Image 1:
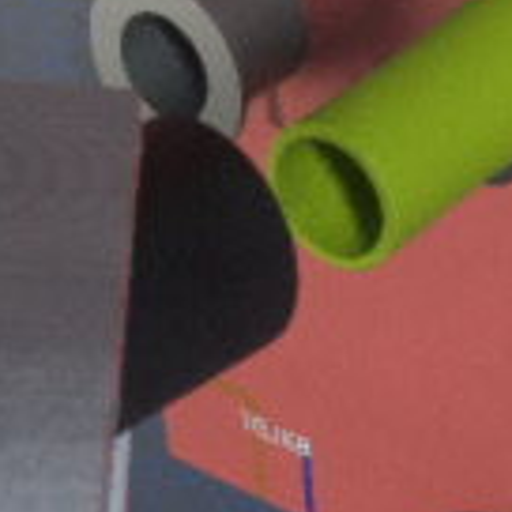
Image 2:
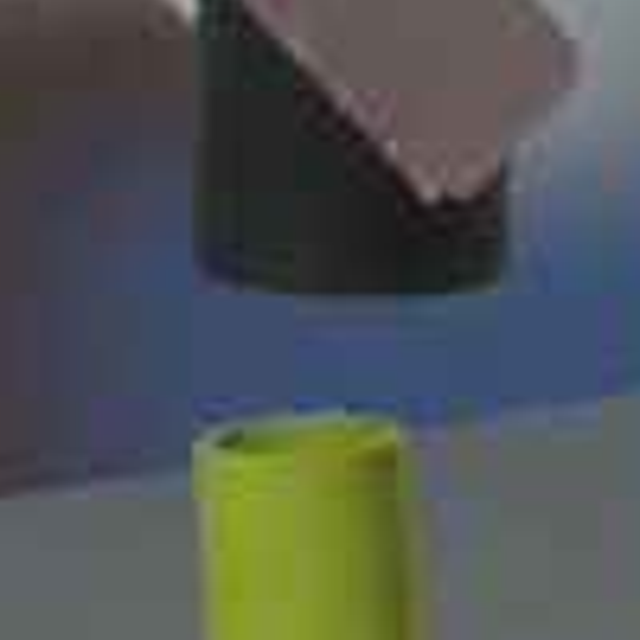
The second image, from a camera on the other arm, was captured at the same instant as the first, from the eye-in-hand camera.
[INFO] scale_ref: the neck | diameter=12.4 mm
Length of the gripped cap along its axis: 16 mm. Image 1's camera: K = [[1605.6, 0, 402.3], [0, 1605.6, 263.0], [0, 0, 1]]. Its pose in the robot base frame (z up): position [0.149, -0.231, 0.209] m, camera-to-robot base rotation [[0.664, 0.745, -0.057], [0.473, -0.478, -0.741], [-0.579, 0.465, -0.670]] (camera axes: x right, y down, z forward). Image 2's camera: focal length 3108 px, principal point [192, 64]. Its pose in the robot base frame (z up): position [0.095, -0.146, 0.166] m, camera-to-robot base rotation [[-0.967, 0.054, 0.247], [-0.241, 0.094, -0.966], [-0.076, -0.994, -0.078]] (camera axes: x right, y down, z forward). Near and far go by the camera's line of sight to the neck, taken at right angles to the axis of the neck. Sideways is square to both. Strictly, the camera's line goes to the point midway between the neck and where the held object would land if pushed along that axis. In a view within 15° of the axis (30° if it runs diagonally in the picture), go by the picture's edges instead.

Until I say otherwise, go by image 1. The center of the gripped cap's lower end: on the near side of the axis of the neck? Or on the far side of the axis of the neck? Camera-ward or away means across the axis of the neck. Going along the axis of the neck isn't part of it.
far side
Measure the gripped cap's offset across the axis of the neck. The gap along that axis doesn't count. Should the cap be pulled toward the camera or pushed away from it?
pulled
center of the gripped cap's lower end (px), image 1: [207, 233]
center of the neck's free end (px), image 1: [328, 199]
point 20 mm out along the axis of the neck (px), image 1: [144, 331]
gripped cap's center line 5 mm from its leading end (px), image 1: [156, 260]
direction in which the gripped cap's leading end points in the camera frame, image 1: [0.64, -0.39, 0.67]
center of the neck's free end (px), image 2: [298, 435]
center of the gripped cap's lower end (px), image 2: [349, 270]
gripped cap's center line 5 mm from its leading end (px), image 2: [351, 184]
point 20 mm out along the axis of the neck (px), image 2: [272, 92]
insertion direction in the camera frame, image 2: [0.08, 0.99, 0.08]
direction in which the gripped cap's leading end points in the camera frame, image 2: [-0.02, 0.99, 0.11]
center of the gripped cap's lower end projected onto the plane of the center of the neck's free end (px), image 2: [360, 427]
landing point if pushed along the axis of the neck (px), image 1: [289, 177]
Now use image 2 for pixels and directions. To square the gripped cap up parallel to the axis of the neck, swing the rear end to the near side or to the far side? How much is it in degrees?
2° to the far side
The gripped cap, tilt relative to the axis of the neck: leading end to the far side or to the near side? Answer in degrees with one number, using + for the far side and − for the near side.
2
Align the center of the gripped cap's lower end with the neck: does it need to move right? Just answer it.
no
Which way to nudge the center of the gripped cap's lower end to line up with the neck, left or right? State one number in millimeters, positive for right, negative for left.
-4
